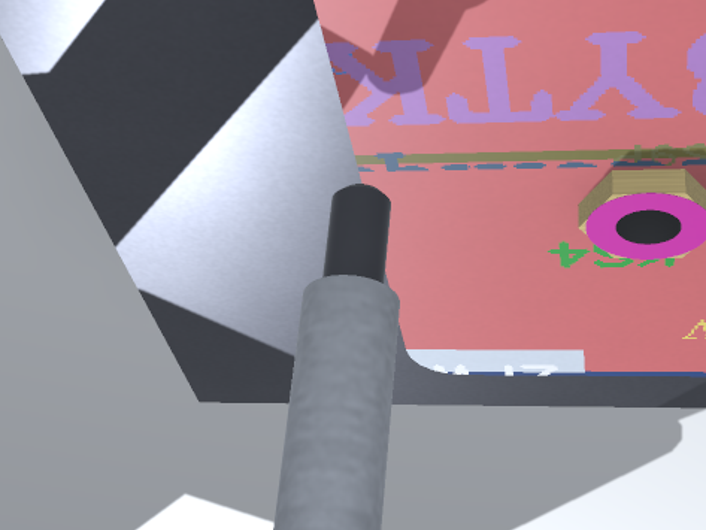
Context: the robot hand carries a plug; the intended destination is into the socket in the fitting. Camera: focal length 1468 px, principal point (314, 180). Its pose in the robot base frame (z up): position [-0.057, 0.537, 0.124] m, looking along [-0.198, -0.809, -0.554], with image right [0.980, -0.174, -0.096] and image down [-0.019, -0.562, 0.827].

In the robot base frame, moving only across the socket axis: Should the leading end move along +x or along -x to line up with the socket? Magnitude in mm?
+x, 26.0 mm
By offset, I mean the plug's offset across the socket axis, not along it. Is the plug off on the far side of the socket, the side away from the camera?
No
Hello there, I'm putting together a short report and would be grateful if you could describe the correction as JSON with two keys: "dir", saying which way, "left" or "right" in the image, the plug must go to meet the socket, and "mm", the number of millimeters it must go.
{"dir": "right", "mm": 26.9}
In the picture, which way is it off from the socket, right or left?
left
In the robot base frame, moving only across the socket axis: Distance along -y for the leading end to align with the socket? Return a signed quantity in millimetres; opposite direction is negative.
12.5
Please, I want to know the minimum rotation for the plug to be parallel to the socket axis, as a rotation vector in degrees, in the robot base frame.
[0, 1, 0]
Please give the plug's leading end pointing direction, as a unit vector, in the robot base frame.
[0.01, 0.01, -1.00]
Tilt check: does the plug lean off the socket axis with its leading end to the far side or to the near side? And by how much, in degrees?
0°
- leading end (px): (362, 195)
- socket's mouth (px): (648, 227)
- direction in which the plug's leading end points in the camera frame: [0.10, -0.83, 0.55]
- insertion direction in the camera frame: [0.10, -0.83, 0.55]
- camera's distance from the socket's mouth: 14.6 cm
